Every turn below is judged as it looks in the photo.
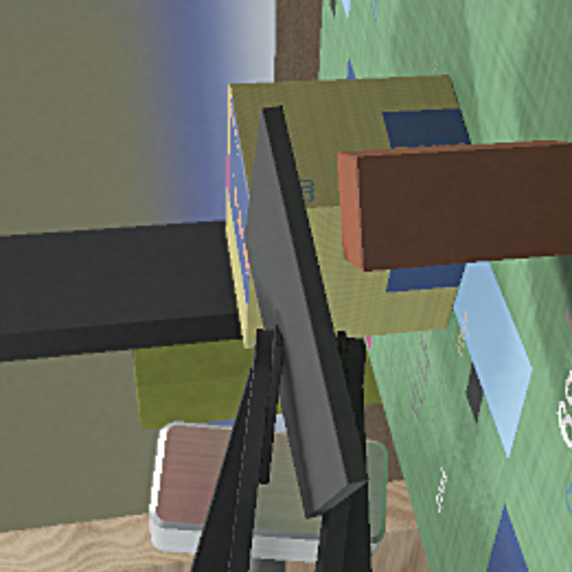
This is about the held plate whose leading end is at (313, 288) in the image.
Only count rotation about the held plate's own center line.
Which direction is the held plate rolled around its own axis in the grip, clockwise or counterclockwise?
Counterclockwise
